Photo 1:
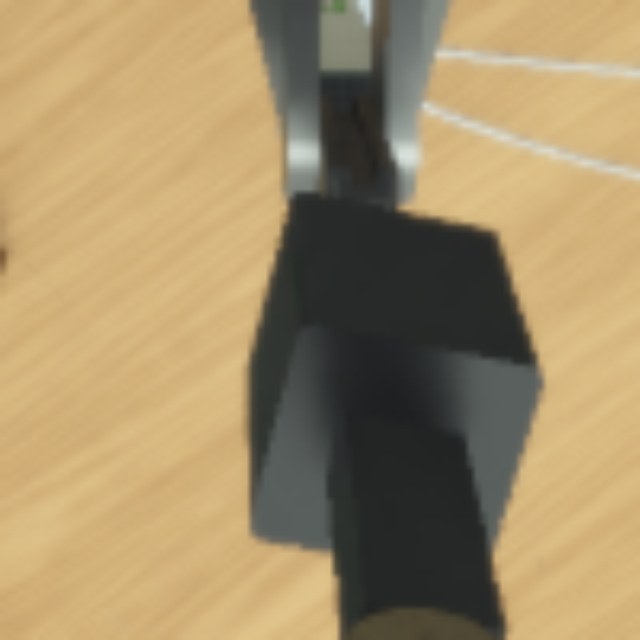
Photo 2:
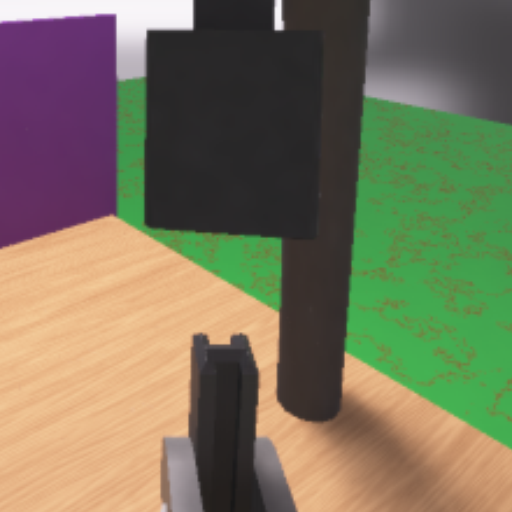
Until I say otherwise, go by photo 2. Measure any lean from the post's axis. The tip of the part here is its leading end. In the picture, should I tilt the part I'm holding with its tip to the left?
Yes
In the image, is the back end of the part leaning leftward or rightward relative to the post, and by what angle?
Leftward, 2°
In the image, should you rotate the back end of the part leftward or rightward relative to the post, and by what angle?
Rightward, 2°
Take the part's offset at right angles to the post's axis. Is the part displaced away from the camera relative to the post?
Yes
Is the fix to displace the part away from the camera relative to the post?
No
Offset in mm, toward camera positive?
-4.1 mm
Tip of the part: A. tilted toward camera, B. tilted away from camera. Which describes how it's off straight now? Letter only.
A
